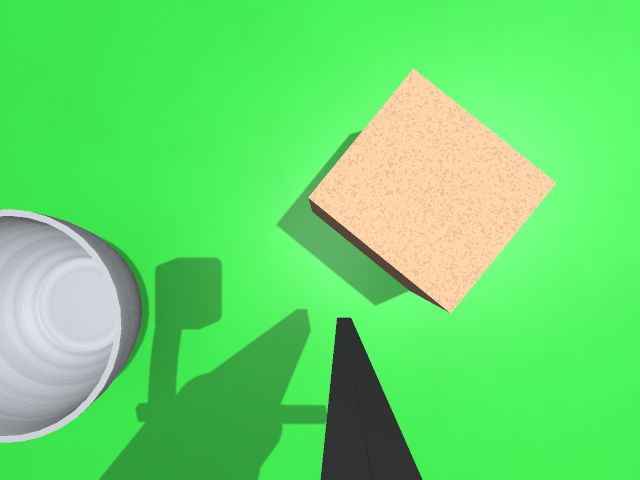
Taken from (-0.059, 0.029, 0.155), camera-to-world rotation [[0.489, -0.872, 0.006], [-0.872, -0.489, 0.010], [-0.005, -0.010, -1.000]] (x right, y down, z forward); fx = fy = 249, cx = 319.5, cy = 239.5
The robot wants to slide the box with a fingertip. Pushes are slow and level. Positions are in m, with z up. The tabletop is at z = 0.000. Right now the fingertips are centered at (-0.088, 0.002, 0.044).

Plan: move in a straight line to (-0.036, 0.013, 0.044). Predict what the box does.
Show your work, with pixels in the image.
The push goes from (343, 329) to (378, 216).
In the image, it goes mostly up.
The center of mass is at (411, 200). Projected to the push's height, it's at (426, 192).
The push's line passes left of the center of mass.
Pushing up, left of the center of mass, turns it clockwise.
Answer: It slides, and turns clockwise by about 15° (seen from above).
